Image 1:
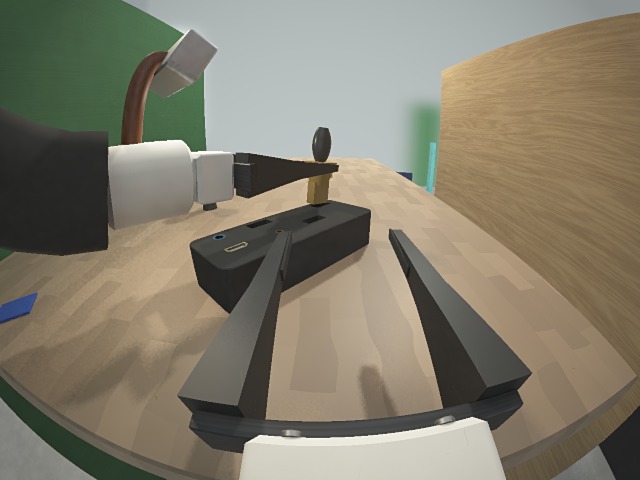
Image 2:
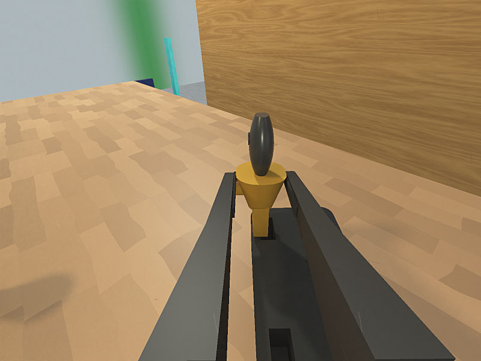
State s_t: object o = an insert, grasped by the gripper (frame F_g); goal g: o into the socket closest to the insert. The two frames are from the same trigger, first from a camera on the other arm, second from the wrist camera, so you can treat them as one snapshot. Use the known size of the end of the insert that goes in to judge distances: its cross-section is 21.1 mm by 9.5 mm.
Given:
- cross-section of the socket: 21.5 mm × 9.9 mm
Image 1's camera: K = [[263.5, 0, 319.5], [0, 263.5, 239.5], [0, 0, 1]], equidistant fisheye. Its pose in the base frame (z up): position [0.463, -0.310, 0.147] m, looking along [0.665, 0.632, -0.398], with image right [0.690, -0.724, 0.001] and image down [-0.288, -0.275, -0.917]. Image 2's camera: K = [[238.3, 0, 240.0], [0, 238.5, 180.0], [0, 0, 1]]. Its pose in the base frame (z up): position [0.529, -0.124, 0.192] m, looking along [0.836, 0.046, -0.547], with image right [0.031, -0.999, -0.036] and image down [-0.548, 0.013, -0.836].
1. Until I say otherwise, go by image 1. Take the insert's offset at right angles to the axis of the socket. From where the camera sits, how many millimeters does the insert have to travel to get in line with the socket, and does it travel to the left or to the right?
3.5 mm, to the right
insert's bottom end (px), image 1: (317, 202)
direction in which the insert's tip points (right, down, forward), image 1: [-0.08, 0.94, 0.34]
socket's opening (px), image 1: (320, 204)
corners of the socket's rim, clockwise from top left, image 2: (258, 217), (272, 217), (275, 239), (260, 240)
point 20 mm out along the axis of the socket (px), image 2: (267, 205)
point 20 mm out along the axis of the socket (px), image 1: (320, 185)
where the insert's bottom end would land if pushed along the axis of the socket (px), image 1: (317, 203)
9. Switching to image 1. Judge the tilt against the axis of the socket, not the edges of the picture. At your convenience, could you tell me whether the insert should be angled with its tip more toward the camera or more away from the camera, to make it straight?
Away
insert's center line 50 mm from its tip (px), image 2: (260, 159)
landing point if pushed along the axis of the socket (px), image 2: (259, 228)
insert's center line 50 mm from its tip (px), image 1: (321, 153)
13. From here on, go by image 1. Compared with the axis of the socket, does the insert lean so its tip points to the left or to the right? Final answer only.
left
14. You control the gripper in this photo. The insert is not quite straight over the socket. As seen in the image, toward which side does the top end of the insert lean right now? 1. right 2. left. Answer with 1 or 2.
1
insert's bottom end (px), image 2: (259, 226)
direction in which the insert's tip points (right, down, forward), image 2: [0.02, 0.89, 0.46]
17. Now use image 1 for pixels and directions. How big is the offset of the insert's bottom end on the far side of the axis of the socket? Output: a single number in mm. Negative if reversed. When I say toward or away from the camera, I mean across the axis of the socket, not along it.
3.4
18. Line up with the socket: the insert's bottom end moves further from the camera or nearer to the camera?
nearer
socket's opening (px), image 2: (266, 228)
